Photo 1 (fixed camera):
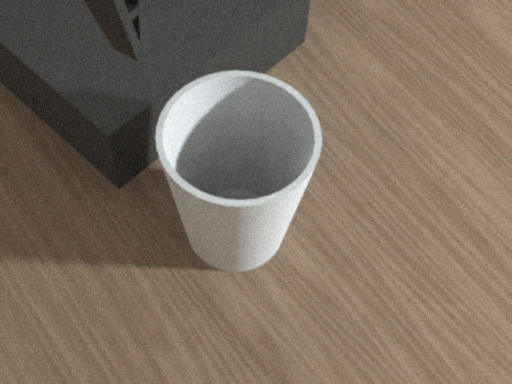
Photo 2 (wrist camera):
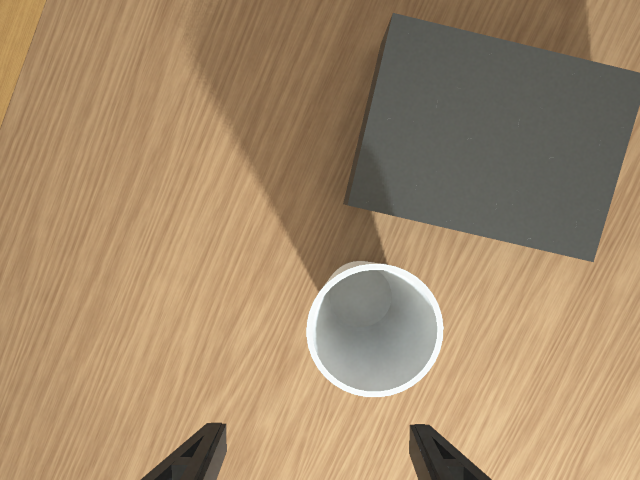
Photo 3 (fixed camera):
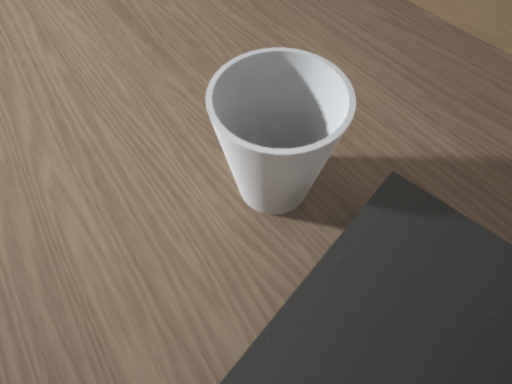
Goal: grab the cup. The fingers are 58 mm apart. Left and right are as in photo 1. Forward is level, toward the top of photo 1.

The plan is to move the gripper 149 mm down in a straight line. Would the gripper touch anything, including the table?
No.
